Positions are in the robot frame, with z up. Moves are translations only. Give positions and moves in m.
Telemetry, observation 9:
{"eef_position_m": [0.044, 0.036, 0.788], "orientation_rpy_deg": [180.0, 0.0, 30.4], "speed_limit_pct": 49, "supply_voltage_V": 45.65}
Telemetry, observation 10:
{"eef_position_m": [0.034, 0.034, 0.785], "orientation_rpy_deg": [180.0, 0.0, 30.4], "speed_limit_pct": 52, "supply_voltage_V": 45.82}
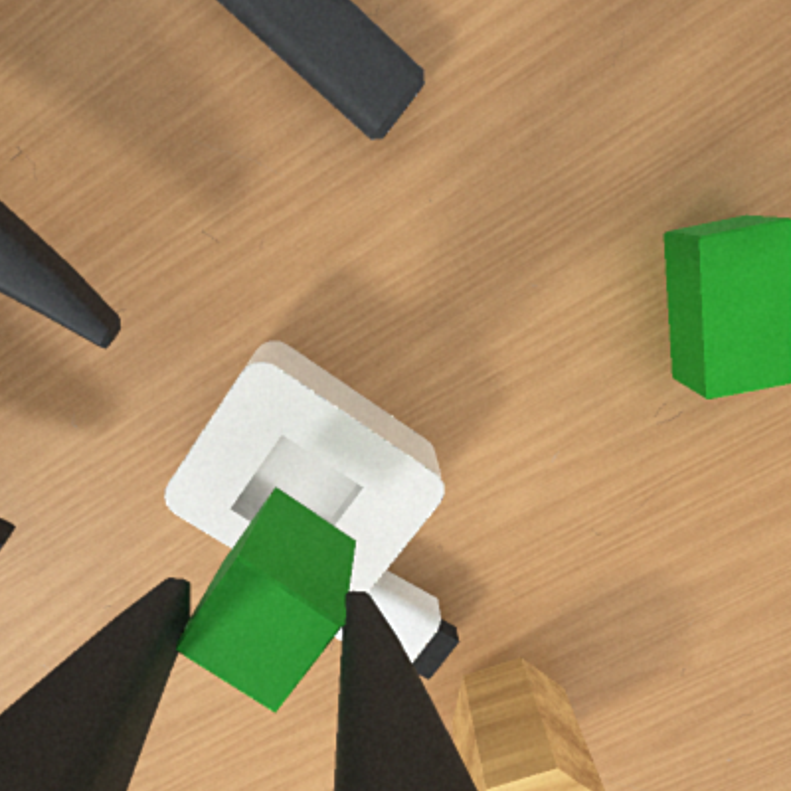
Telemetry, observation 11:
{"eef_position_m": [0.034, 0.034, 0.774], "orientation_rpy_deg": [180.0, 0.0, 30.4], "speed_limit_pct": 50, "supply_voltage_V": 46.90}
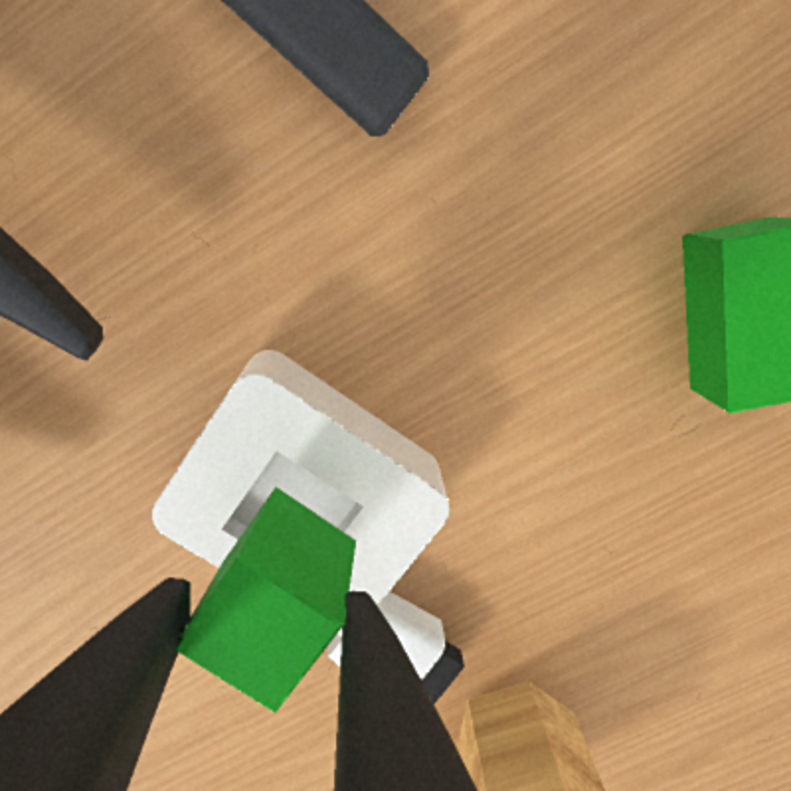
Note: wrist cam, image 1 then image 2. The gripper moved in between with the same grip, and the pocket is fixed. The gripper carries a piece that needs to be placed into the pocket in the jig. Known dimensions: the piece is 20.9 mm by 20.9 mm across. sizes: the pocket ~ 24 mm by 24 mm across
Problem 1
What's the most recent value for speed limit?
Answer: 50%
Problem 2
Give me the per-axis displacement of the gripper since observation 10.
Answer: [0.000, 0.000, -0.011]
